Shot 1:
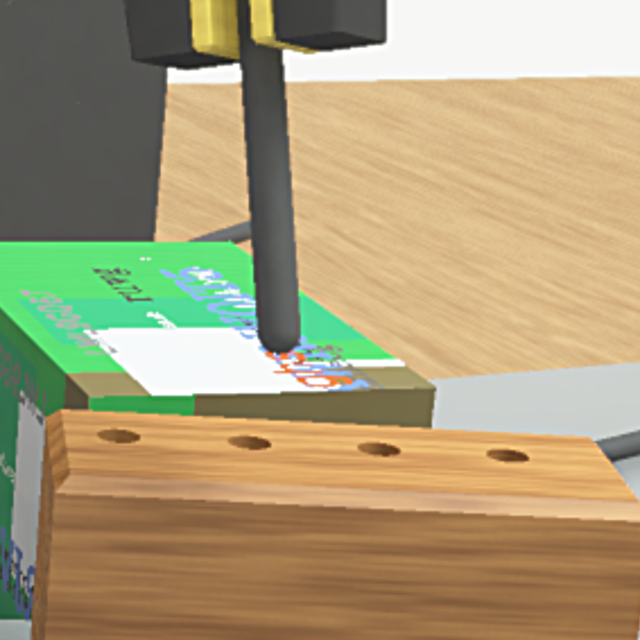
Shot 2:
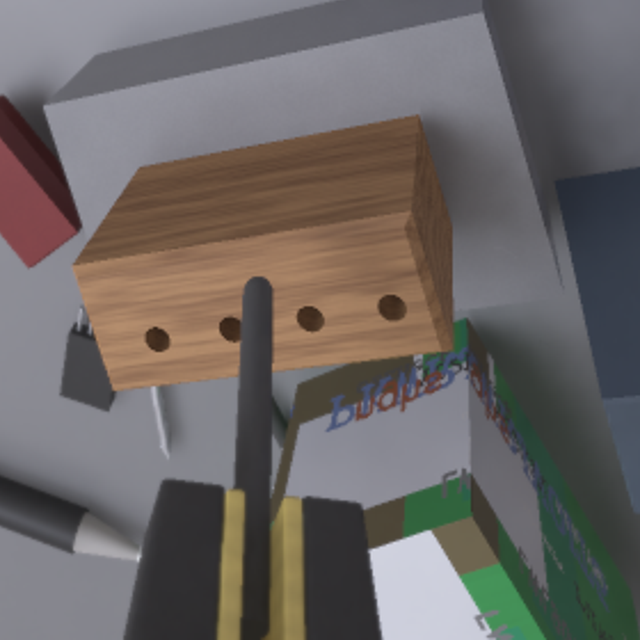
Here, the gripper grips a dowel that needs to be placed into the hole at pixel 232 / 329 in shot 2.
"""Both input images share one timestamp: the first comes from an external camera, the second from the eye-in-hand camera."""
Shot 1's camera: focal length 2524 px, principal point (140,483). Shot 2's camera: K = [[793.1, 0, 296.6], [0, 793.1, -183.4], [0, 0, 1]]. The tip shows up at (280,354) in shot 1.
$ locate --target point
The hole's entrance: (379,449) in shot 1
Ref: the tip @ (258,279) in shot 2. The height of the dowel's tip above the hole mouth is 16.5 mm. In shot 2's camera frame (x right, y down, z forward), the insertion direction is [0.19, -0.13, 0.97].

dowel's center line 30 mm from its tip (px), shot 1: (262,68)
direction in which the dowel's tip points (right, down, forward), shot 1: [0.07, 1.00, 0.03]
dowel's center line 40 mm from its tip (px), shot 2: (248,618)
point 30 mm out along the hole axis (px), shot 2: (176,486)
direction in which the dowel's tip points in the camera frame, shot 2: [-0.02, -0.39, 0.92]
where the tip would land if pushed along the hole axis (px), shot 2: (280,214)
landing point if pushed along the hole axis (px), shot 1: (265,501)
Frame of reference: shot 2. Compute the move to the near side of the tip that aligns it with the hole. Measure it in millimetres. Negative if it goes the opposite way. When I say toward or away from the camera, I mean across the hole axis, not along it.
-25.5
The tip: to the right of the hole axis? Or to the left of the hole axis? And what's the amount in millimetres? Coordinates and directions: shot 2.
right, 1.4 mm
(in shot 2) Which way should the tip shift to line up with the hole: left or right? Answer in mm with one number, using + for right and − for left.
-1.4
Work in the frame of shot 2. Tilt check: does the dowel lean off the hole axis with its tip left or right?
left
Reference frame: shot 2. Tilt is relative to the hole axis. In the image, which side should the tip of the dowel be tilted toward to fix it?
Right
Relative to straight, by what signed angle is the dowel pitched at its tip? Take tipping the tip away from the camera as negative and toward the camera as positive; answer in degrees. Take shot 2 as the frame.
+11°
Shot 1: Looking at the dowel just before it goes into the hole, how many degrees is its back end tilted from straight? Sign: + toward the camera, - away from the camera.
-17°
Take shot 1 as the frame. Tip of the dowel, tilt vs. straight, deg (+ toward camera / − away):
17°
